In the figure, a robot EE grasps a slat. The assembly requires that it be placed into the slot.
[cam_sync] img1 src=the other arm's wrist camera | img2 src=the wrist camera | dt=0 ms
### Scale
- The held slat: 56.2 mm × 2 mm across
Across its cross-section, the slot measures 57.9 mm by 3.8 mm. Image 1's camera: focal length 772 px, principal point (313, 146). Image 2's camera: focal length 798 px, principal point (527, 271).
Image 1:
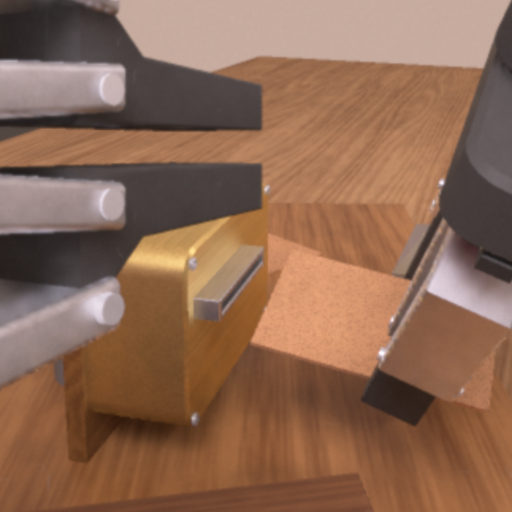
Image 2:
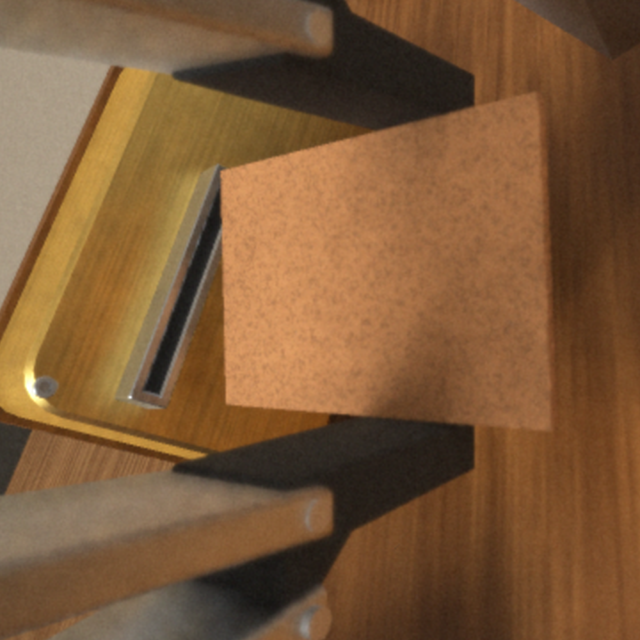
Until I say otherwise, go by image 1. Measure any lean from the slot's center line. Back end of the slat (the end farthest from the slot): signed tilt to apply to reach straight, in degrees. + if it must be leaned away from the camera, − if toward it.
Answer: -3°
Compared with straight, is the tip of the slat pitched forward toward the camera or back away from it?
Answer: The tip is pitched forward toward the camera.
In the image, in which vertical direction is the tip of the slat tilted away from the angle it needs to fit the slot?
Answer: Up
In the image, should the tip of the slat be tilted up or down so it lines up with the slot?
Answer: down
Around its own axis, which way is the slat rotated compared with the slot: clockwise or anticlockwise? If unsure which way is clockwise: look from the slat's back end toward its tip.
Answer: Anticlockwise
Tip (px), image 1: (272, 294)
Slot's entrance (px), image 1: (244, 281)
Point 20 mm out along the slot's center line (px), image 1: (288, 286)
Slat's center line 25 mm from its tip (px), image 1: (327, 309)
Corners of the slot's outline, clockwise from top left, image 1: (262, 254), (262, 261), (222, 313), (222, 304)
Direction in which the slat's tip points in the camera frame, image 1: [-0.96, -0.23, 0.18]
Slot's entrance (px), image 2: (193, 280)
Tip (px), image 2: (226, 286)
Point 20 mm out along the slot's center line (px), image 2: (226, 270)
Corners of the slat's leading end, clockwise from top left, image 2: (220, 172), (228, 173), (233, 401), (225, 402)
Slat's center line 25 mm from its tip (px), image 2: (288, 281)
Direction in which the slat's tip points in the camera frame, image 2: [-0.78, 0.06, 0.62]
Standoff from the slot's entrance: 0.013 m
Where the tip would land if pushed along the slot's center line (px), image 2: (205, 292)
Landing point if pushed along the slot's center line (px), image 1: (242, 290)
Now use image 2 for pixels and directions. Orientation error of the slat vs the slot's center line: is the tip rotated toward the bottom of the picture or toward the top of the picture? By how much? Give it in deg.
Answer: 6° up
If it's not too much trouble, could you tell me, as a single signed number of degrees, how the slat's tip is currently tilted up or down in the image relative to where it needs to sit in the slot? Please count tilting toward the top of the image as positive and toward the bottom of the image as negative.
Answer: +6°
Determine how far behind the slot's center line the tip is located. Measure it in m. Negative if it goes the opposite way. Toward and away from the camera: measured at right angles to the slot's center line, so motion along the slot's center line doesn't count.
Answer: 0.002
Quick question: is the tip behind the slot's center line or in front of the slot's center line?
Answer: Behind
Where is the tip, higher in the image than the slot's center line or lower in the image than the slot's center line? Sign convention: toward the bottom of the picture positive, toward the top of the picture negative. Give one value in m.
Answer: 0.004
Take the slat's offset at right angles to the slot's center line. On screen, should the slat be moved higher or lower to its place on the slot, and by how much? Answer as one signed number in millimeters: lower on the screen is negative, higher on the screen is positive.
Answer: +4 mm
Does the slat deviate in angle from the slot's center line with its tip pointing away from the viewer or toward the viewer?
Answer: Toward
